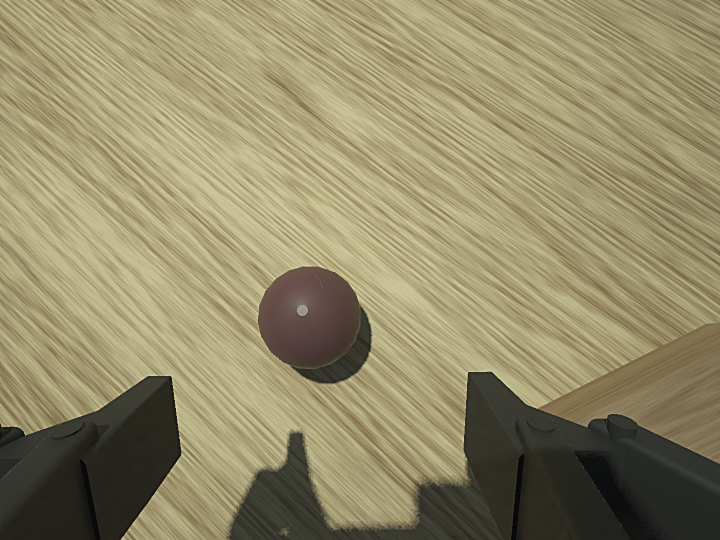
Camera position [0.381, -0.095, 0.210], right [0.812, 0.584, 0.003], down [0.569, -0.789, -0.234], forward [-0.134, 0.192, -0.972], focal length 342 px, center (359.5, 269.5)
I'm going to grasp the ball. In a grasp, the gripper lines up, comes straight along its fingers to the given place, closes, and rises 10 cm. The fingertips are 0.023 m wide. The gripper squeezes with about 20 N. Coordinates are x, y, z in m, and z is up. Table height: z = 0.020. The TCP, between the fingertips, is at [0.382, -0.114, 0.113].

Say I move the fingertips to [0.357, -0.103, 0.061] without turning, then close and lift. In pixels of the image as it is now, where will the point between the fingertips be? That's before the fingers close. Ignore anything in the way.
[303, 335]

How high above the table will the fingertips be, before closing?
0.041 m

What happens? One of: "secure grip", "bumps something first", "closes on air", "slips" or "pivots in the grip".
slips
